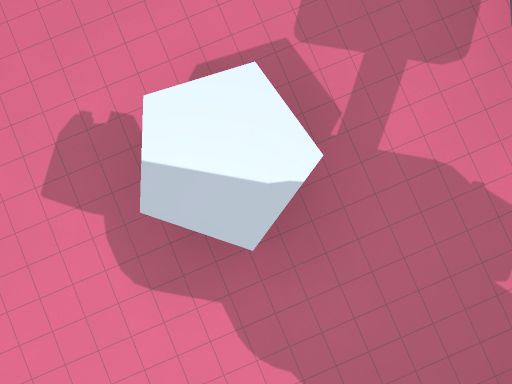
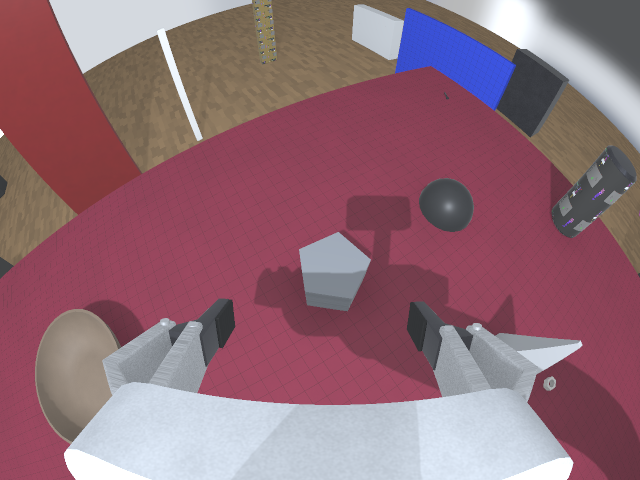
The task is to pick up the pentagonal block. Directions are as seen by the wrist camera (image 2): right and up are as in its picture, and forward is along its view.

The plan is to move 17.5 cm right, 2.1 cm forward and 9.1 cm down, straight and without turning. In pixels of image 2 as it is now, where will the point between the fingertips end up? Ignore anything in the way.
[525, 396]

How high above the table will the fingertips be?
3.3 cm

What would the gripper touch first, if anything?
The plastic pyramid

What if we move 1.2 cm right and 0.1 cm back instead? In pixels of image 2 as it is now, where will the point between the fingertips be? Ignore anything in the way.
[343, 317]

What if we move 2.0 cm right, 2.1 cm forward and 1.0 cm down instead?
[352, 322]
